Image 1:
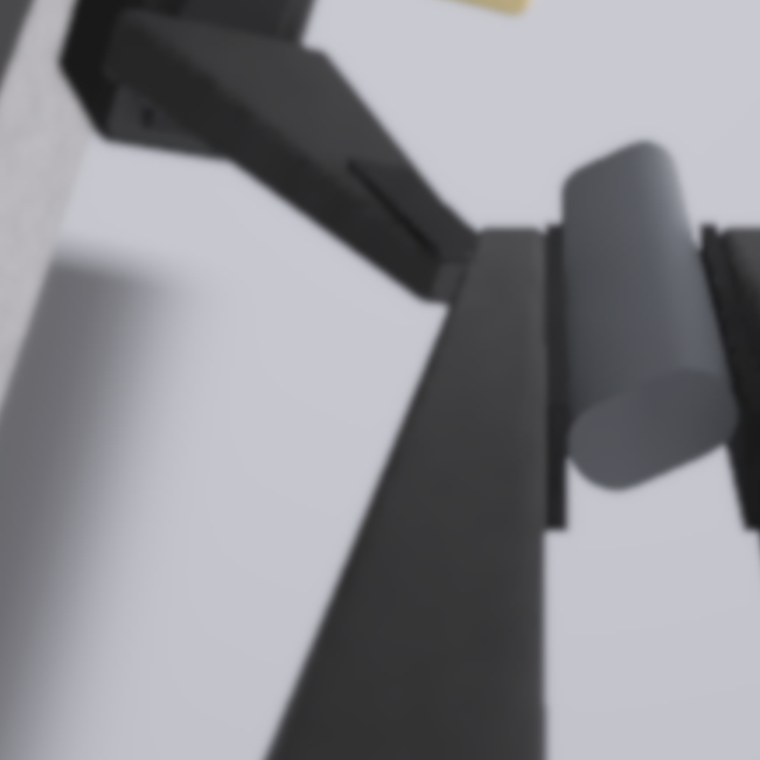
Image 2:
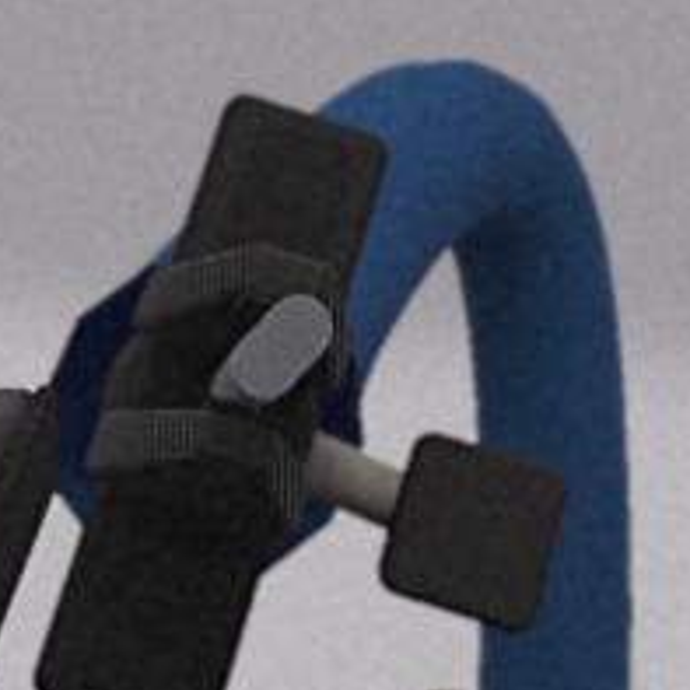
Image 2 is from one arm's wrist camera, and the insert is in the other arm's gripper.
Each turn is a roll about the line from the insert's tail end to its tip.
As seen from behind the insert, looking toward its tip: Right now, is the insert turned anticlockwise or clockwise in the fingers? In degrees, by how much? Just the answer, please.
anticlockwise, 26 degrees

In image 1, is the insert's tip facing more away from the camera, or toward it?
away
